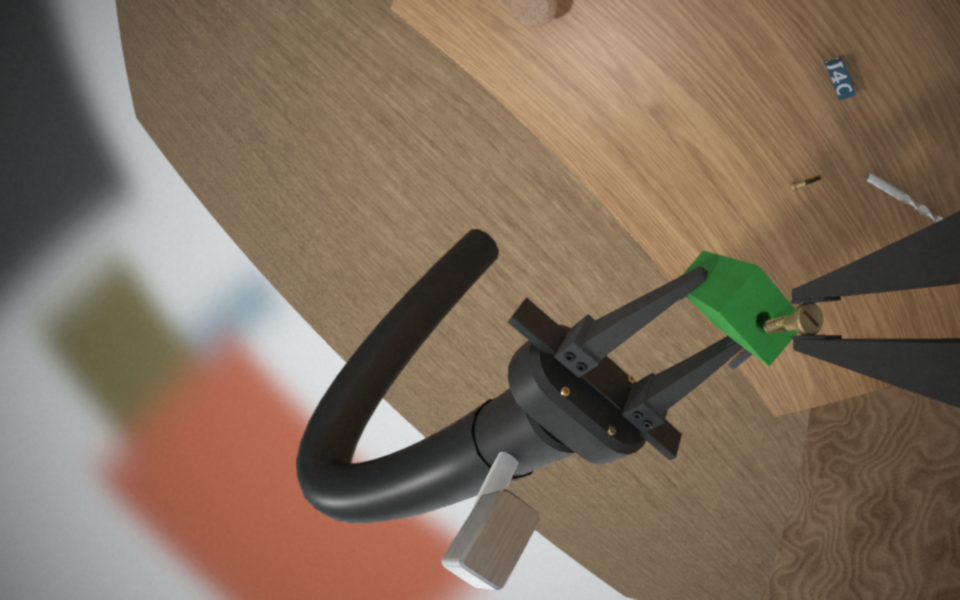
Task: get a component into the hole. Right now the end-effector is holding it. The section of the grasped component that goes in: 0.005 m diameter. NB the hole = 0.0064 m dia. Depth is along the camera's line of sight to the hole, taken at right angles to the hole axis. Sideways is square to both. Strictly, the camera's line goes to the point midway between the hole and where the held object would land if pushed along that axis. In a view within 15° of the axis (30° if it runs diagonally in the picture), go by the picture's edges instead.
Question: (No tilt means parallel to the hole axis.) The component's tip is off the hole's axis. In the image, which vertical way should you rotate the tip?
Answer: Up

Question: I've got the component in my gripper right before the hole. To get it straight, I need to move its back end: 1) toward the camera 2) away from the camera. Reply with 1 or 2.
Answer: 2

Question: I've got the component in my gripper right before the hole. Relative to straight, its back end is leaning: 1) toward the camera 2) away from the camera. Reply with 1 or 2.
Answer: 1

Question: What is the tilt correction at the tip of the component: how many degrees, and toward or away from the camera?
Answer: 12° toward the camera

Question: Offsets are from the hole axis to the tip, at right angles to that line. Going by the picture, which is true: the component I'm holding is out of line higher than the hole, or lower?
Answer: lower

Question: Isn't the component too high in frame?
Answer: No

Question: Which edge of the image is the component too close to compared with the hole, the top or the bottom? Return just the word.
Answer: bottom

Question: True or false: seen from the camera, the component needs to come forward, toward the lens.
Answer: True

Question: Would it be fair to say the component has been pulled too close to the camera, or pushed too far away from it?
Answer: pushed
